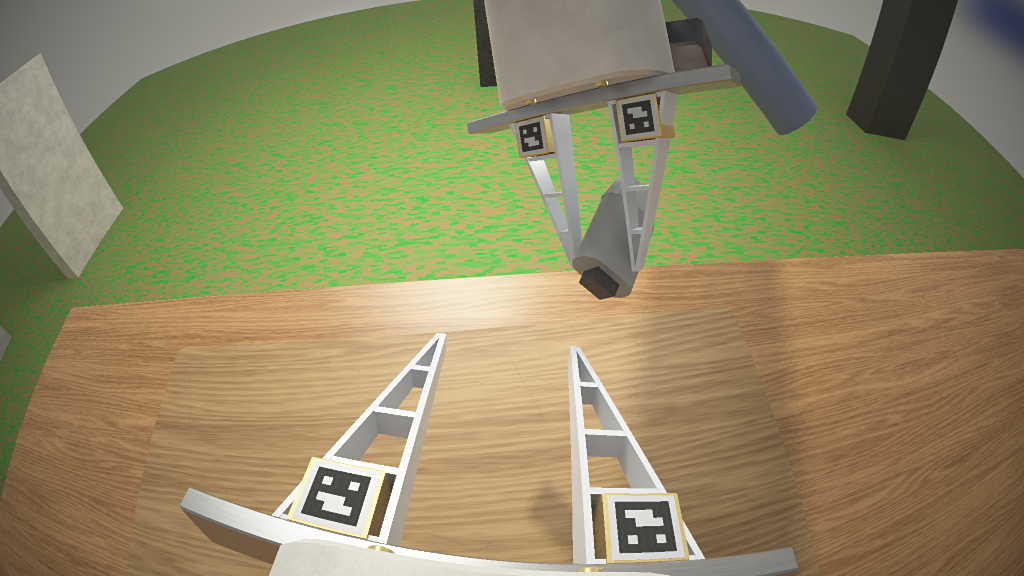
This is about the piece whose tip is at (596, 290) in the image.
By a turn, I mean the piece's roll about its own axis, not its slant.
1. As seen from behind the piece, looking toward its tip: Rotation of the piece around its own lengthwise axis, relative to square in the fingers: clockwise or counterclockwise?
Clockwise
